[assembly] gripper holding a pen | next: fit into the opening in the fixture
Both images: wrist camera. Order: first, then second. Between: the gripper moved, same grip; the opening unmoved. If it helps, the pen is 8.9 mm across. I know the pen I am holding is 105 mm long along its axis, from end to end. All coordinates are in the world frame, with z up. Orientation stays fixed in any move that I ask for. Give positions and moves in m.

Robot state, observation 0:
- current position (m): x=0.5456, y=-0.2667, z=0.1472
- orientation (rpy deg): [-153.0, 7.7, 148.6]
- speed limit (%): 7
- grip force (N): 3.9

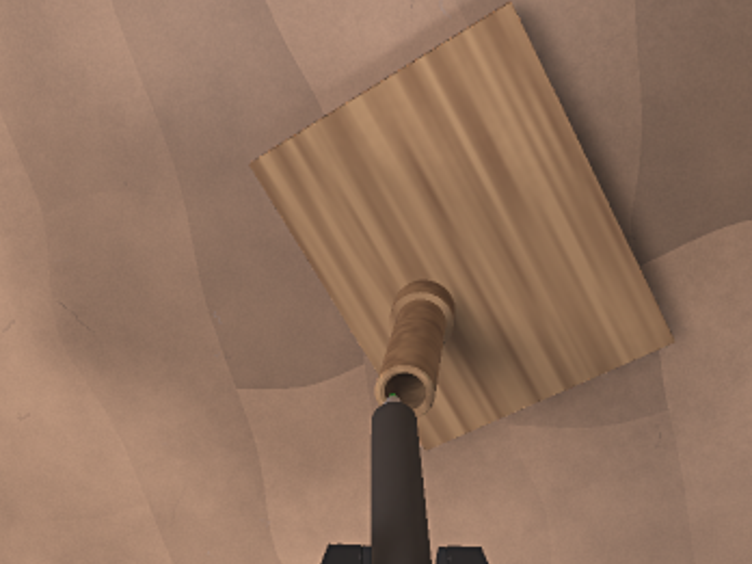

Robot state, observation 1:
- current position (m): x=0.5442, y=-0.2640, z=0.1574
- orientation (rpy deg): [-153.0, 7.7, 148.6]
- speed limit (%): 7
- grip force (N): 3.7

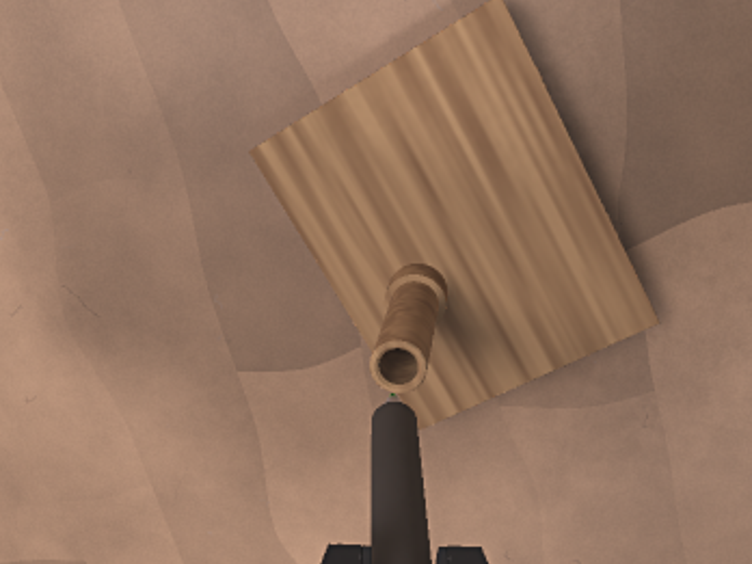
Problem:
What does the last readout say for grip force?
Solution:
3.7 N
